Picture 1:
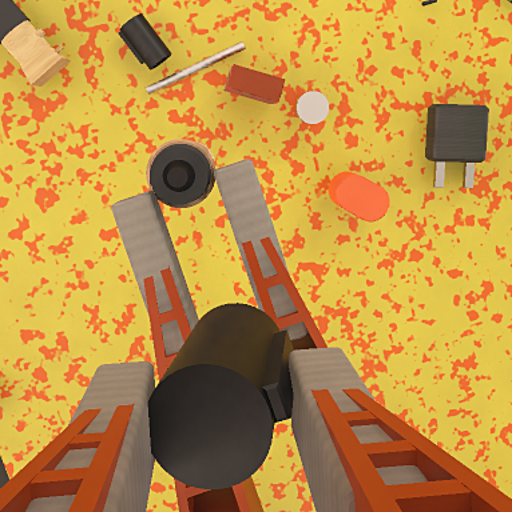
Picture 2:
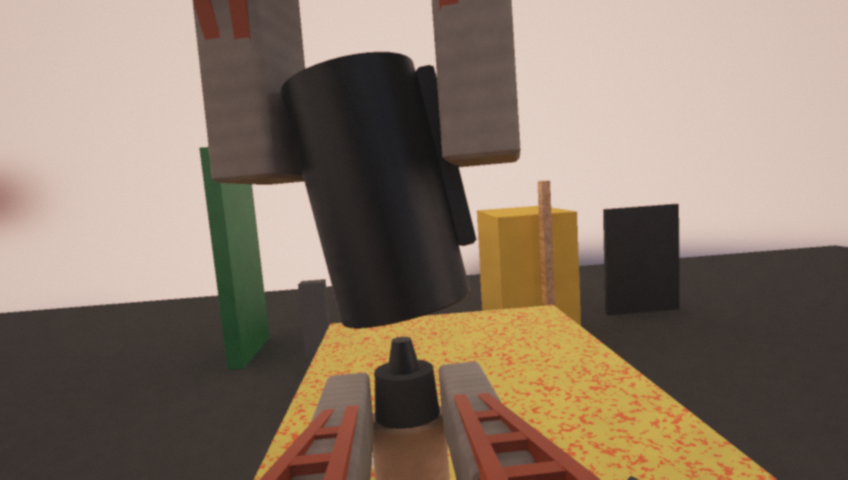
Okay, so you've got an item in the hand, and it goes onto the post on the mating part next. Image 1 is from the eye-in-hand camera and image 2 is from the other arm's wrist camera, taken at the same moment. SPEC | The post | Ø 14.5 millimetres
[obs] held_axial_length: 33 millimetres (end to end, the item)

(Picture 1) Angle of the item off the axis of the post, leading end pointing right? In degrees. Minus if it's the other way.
10

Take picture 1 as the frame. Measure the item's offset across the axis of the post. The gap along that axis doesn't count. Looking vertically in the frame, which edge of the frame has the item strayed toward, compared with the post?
The bottom edge

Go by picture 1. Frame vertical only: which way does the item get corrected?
Toward the top

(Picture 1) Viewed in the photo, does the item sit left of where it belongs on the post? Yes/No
No

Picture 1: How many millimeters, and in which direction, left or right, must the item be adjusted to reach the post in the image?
12.0 mm, left
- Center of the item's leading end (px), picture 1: (237,349)
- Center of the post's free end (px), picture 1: (177,177)
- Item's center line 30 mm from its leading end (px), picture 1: (210,418)
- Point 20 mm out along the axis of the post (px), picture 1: (171,182)
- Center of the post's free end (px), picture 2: (401,339)
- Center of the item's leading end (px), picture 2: (406,307)
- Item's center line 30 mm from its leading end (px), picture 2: (353,99)
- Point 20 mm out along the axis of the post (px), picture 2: (394,248)
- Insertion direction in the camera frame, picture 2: [0.08, 0.99, 0.08]
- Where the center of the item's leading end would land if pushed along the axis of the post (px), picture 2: (414,406)
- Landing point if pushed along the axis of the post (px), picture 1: (234,327)

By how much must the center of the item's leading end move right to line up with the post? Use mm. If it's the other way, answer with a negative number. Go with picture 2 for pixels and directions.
-1.4

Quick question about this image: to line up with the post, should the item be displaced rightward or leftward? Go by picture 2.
It should be displaced leftward.
